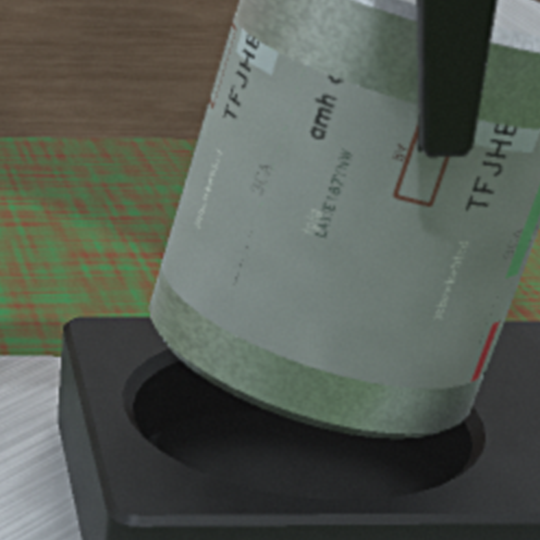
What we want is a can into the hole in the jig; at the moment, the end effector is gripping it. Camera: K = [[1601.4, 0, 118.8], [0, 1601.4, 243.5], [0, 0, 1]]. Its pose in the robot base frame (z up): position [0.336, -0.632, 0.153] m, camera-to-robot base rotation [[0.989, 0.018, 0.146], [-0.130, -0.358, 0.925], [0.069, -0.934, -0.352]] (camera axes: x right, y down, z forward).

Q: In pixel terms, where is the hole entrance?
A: (302, 408)
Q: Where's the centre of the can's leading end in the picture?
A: (306, 360)
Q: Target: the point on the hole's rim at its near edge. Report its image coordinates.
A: (292, 490)
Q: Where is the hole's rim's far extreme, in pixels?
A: (310, 342)
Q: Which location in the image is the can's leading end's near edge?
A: (300, 421)
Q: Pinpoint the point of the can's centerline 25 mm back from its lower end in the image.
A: (350, 229)
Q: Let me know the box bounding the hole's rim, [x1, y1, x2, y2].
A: [133, 339, 473, 493]
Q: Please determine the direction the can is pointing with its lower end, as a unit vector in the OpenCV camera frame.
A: [-0.26, 0.91, 0.32]
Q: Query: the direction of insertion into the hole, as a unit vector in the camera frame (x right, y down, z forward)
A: [-0.07, 0.93, 0.35]
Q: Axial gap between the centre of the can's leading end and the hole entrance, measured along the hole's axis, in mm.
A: 9.3 mm
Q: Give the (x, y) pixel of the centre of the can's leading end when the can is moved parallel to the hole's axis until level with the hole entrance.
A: (300, 407)
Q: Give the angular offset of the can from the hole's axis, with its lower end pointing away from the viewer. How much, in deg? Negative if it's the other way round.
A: -3
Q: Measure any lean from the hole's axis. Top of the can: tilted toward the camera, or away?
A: Away
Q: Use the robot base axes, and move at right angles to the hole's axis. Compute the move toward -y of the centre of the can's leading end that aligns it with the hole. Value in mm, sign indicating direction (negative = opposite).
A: 0.4
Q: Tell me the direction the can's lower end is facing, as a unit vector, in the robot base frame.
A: [-0.19, 0.01, -0.98]
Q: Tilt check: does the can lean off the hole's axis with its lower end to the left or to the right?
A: left
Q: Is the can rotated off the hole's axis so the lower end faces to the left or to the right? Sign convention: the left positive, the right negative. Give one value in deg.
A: 11
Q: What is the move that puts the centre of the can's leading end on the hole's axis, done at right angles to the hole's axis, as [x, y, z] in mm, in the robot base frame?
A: [0.2, -0.4, 0.0]
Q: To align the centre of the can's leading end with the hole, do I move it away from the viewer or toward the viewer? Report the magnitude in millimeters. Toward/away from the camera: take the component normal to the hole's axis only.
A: 0.3 mm toward
